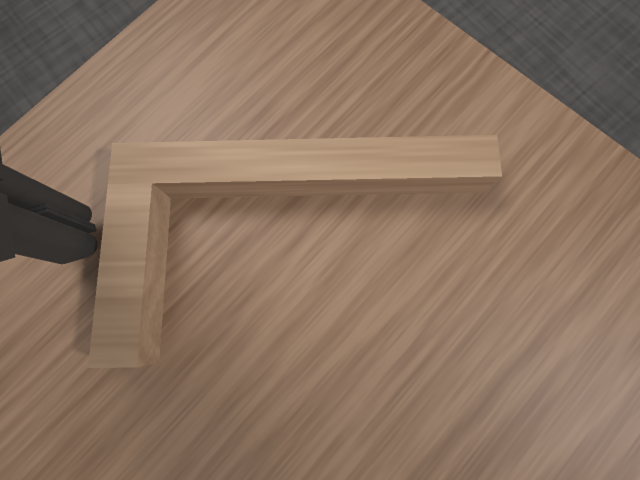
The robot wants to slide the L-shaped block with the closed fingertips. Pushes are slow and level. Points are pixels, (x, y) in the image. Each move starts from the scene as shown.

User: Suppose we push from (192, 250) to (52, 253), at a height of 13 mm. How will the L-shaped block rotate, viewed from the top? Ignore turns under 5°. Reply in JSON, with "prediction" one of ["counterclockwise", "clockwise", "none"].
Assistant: {"prediction": "clockwise"}

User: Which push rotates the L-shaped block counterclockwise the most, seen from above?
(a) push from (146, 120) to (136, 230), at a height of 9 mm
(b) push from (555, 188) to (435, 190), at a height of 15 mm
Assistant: (a)

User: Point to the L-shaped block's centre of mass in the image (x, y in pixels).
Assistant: (253, 200)

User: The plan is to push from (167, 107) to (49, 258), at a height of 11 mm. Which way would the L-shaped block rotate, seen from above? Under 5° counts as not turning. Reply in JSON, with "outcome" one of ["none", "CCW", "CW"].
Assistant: {"outcome": "CCW"}

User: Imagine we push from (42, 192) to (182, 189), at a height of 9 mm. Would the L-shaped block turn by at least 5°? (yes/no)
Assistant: no

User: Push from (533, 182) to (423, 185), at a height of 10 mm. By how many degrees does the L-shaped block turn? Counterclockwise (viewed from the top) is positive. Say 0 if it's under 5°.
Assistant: 0
